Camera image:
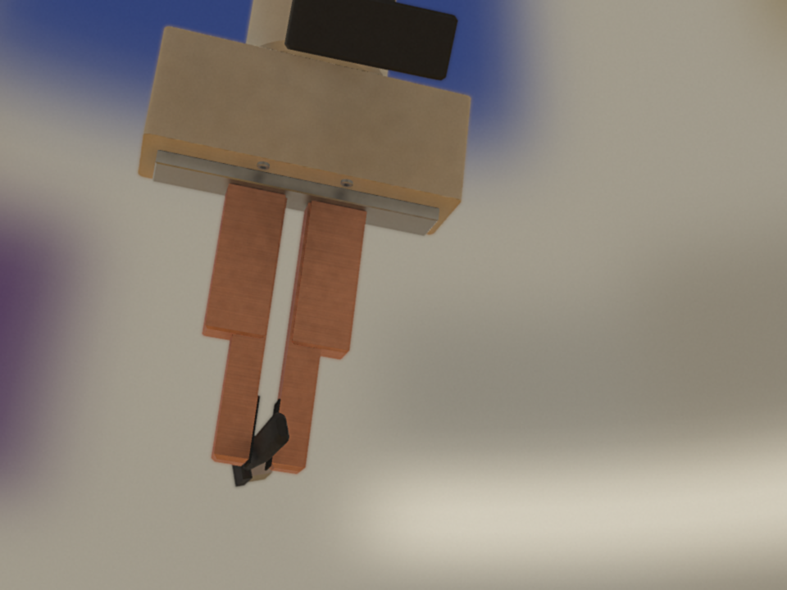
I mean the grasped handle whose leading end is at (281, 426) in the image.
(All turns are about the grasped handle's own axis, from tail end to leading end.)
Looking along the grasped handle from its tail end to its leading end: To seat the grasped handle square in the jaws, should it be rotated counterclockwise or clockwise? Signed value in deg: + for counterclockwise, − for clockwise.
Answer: +18
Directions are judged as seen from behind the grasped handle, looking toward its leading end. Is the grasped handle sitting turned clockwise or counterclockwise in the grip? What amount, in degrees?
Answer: Clockwise, 18°
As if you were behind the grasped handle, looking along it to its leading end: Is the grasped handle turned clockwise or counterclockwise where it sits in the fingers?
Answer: Clockwise
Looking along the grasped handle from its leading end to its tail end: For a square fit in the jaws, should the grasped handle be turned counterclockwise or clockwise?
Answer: Clockwise
